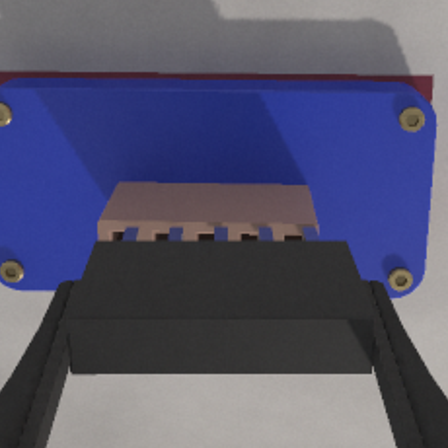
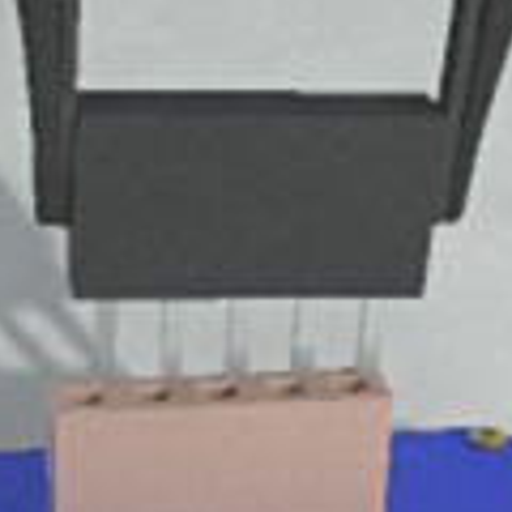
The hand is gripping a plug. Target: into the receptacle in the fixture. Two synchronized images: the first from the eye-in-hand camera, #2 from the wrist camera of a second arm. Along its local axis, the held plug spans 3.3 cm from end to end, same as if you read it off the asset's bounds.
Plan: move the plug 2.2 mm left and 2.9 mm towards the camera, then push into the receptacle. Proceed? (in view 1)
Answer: No. That move goes the wrong way. Swing the plug's tail end 2° left, pivoting on its leading end. Shift the plug 2.2 mm left and 2.9 mm away from the camera. Then guide it straight in.
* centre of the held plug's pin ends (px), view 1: [220, 232]
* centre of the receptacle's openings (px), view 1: [207, 243]
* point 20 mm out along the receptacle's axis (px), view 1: [199, 301]
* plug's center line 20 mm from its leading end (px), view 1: [221, 292]
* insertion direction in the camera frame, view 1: [0.04, -0.24, 0.97]
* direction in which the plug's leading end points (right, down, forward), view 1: [0.00, -0.26, 0.97]
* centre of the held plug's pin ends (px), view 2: [235, 372]
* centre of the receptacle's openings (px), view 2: [218, 389]
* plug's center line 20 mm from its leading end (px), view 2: [248, 216]
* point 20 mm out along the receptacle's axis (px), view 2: [222, 231]
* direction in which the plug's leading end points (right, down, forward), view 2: [-0.04, 0.87, 0.50]
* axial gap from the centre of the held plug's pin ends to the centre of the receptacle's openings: 0.9 mm
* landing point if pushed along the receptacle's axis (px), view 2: [235, 378]
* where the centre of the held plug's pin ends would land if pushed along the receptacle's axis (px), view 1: [221, 230]
